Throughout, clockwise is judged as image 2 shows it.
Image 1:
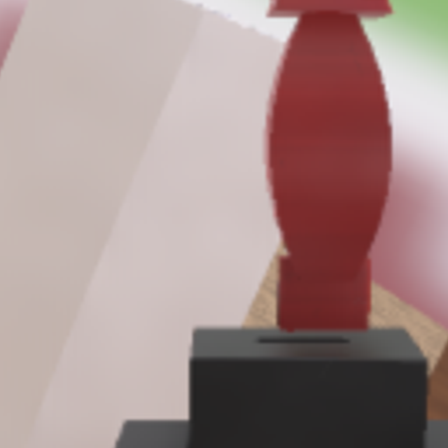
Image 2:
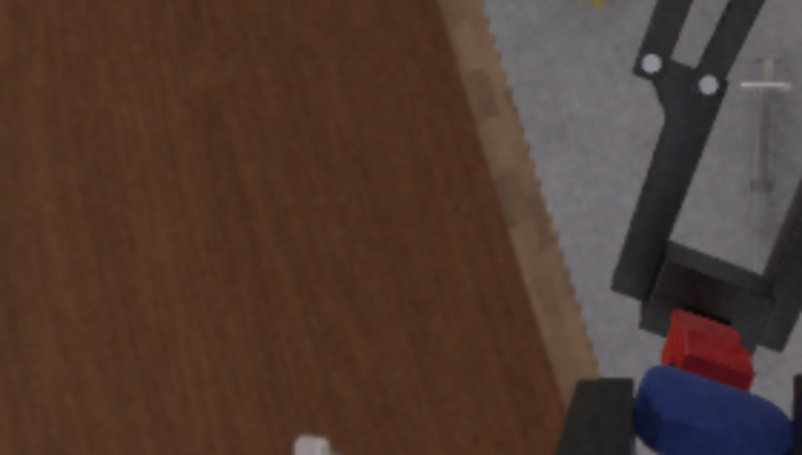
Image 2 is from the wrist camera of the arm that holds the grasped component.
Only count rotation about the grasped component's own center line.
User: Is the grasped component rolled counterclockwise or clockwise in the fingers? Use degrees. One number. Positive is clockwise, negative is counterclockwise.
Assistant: 20
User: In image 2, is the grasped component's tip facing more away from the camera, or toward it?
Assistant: away
